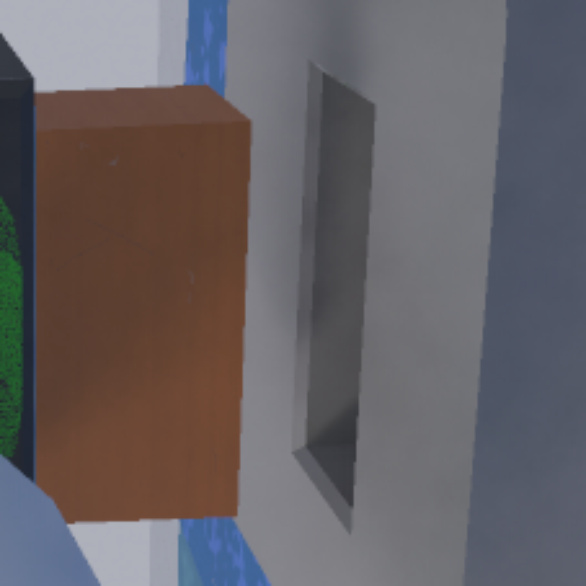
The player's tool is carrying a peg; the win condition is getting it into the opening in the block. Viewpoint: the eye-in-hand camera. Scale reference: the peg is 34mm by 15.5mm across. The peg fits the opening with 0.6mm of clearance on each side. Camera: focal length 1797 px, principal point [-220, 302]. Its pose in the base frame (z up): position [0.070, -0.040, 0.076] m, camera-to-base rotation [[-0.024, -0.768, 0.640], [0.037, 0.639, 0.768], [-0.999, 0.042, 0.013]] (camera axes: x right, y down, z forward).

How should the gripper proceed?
It's lined up and straight, so slide it straight in.

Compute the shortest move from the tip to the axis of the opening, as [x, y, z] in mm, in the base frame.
[0.0, 0.0, 0.0]

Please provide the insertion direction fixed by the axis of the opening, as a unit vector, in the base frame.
[0.00, 0.00, -1.00]

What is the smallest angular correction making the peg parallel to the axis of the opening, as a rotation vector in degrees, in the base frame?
[0, 0, 0]

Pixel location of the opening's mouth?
[329, 292]

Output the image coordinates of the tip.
[222, 297]

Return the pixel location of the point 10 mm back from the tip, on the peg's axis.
[105, 302]

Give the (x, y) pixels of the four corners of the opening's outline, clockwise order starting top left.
[311, 72], [371, 110], [348, 521], [294, 446]

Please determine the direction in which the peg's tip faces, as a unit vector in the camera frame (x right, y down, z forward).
[1.00, -0.04, -0.01]

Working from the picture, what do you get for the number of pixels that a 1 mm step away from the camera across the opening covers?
3.4

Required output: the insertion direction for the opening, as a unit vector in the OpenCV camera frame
[1.00, -0.04, -0.01]

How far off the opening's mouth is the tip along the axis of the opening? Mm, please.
9.2 mm

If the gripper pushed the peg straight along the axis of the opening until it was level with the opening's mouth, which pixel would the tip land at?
[329, 292]
